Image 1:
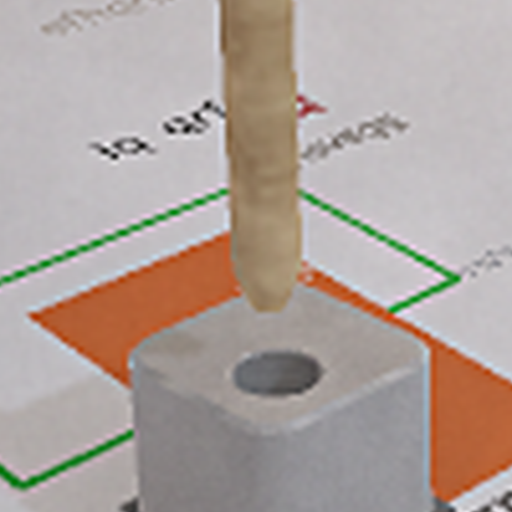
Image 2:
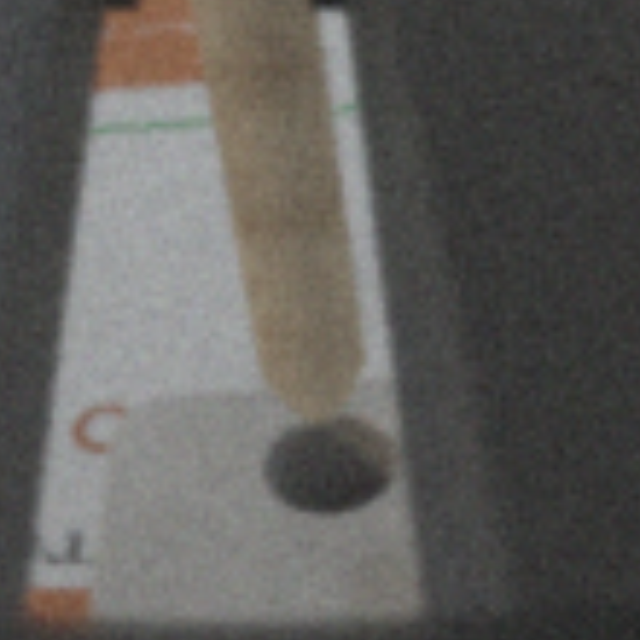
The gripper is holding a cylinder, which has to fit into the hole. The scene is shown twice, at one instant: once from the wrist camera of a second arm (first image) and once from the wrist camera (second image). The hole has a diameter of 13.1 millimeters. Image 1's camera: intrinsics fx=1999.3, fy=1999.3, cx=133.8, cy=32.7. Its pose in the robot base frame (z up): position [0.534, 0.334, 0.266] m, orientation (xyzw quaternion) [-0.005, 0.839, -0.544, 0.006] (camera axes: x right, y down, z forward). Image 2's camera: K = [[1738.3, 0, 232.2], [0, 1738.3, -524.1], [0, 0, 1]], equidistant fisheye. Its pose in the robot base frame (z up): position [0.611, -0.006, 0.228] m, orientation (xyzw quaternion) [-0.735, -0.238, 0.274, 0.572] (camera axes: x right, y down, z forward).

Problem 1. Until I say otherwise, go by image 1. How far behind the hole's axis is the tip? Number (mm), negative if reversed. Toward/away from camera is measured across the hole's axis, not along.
1
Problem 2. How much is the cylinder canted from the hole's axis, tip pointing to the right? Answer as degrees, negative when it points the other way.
0
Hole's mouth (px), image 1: (275, 372)
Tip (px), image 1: (268, 304)
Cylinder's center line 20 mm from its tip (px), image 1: (263, 178)
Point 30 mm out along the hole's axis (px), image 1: (267, 184)
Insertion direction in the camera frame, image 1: [0.06, 0.94, 0.34]
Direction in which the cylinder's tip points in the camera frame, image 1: [0.06, 0.94, 0.34]
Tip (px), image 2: (319, 402)
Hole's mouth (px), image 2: (332, 462)
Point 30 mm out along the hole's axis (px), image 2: (298, 252)
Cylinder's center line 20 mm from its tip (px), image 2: (295, 256)
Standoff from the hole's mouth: 11 mm
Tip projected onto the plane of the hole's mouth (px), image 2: (330, 470)
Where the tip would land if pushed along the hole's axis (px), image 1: (271, 369)
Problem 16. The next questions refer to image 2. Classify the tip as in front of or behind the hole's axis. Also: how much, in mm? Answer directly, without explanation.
In front, 1 mm
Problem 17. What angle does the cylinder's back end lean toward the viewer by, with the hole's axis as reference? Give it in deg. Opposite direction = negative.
0
